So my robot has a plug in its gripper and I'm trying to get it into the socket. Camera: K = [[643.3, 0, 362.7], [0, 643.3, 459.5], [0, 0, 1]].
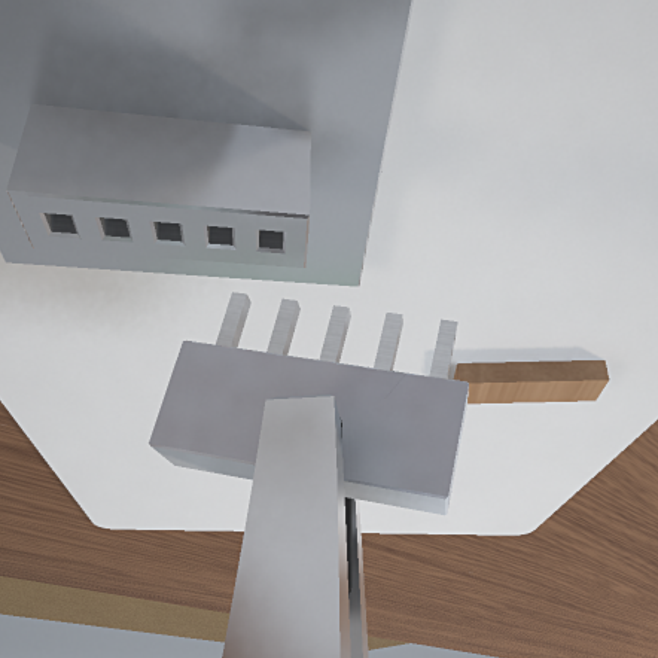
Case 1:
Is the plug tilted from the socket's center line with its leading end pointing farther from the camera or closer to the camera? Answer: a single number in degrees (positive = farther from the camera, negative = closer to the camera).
-10
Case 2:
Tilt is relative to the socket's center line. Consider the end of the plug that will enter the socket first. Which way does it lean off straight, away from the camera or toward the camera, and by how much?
Toward the camera, 10°
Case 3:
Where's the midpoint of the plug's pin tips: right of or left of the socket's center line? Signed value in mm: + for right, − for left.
26.9
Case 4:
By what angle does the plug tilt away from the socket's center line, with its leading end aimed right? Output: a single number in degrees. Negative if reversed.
12
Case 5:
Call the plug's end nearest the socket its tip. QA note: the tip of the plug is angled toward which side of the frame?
Right
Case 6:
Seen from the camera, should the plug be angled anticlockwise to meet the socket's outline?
No
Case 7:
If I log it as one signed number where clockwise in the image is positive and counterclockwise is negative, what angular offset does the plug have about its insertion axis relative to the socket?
-13°
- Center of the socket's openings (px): (167, 234)
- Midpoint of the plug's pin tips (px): (342, 310)
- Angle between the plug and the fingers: 15°
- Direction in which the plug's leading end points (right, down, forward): [0.21, -0.93, 0.29]
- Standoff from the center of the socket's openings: 14.6 mm
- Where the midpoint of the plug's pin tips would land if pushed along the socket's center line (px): (341, 236)
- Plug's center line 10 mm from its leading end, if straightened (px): (343, 367)
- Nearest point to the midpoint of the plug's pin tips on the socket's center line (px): (157, 309)
